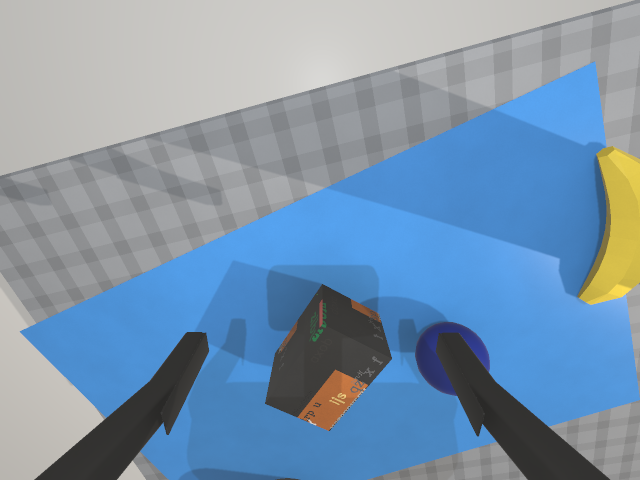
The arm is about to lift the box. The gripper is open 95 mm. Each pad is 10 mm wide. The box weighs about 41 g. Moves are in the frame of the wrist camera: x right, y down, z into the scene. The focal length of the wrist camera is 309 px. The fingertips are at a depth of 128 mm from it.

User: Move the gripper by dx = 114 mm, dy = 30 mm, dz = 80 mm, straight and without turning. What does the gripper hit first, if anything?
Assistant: The box
